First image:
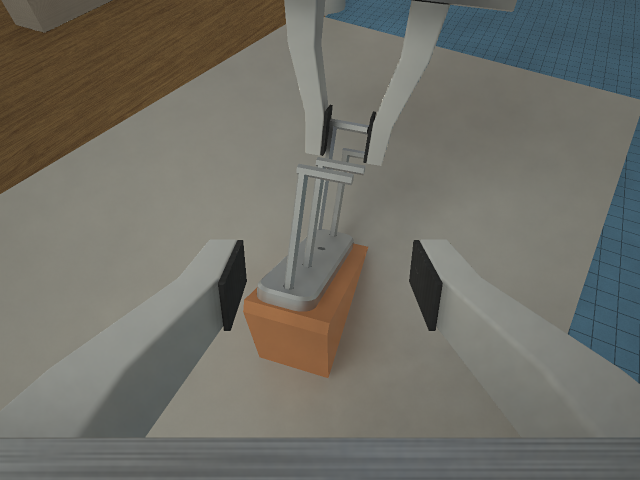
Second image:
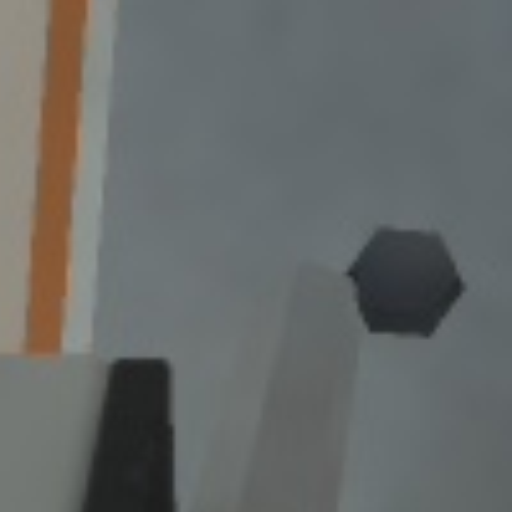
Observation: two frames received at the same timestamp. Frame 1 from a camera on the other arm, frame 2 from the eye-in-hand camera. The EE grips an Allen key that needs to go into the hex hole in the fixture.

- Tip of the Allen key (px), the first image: (318, 228)
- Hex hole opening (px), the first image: (321, 248)
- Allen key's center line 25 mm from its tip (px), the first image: (324, 188)
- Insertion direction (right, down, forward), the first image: [-0.14, 0.93, 0.34]
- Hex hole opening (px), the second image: (404, 282)
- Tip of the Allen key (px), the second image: (309, 312)
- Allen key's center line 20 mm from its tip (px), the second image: (288, 408)
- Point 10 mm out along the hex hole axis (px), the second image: (400, 322)
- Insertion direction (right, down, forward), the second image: [0.00, -0.19, 0.98]
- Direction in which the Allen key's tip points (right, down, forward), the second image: [0.00, -0.19, 0.98]
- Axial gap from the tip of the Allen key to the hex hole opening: 12 mm
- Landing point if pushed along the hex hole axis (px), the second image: (319, 266)
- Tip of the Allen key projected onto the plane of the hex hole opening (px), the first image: (315, 246)
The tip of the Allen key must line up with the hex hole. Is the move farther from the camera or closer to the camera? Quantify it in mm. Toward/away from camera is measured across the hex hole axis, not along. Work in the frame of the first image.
1 mm closer
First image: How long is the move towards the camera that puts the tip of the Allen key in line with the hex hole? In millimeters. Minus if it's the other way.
1
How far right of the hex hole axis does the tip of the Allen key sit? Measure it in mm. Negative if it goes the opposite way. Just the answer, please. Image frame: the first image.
-4
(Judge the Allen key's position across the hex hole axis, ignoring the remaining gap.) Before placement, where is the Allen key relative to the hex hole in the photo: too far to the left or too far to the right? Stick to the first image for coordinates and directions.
It's too far to the left.
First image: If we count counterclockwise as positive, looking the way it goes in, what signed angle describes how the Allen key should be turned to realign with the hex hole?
16°
